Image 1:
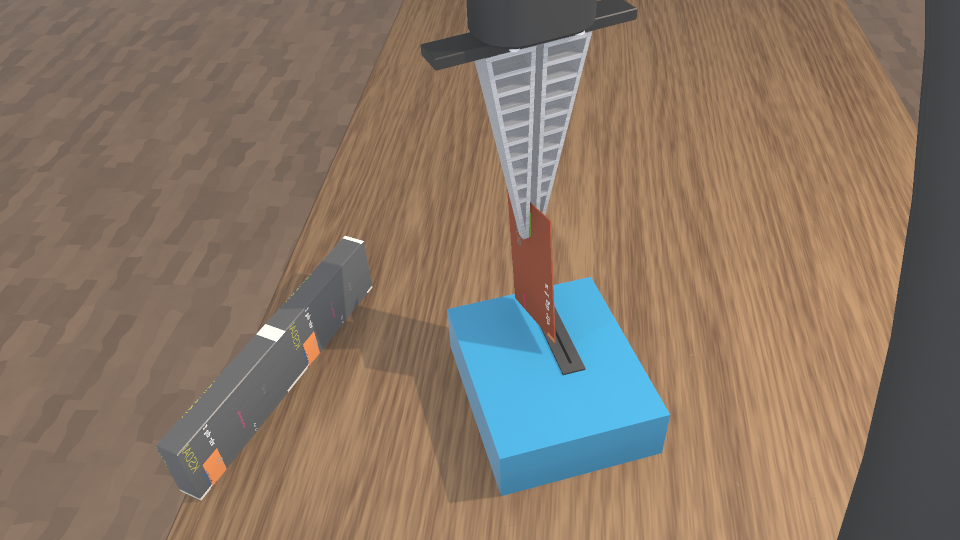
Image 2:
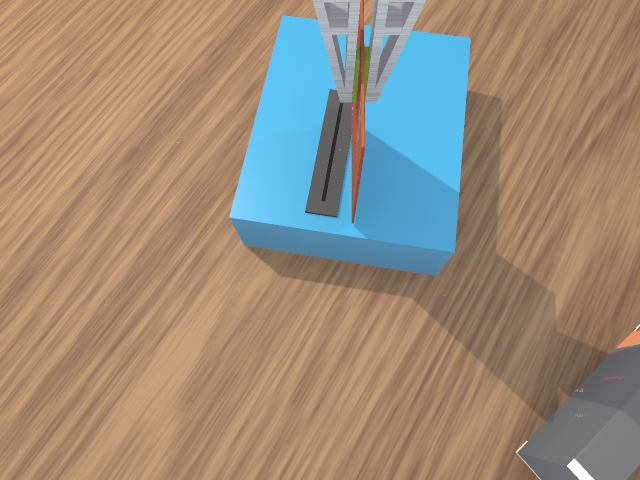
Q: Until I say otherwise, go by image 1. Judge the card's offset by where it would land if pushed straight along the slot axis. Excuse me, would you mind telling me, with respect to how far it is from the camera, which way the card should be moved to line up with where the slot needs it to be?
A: Nearer the camera

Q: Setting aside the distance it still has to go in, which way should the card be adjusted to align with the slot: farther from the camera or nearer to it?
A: Nearer

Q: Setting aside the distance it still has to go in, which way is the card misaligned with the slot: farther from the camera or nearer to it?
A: Farther

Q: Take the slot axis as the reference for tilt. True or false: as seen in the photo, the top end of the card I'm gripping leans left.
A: True

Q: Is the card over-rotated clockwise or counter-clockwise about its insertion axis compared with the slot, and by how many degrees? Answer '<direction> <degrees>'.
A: counter-clockwise 9

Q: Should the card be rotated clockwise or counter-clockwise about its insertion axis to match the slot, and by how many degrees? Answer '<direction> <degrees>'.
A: clockwise 9

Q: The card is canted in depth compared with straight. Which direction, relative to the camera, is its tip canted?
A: Toward the camera

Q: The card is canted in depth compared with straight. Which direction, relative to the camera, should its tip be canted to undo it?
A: Away from the camera

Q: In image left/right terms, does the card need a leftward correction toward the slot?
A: No

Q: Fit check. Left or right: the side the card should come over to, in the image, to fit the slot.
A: Right
